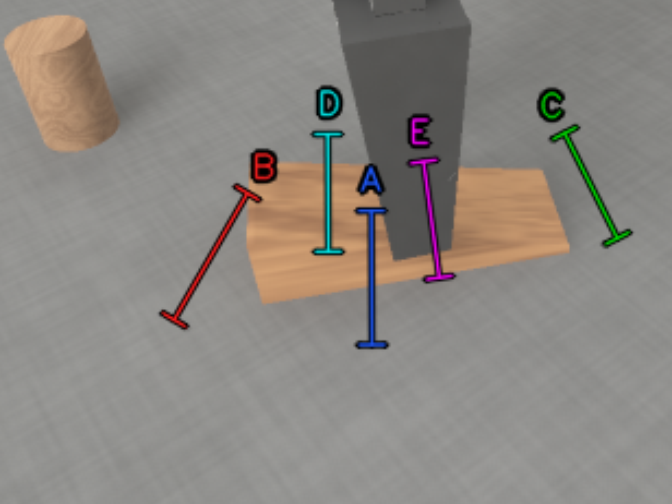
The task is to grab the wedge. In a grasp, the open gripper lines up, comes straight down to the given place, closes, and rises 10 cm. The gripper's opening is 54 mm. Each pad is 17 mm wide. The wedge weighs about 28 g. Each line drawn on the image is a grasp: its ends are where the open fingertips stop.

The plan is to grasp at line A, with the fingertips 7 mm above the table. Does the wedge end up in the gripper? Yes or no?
No
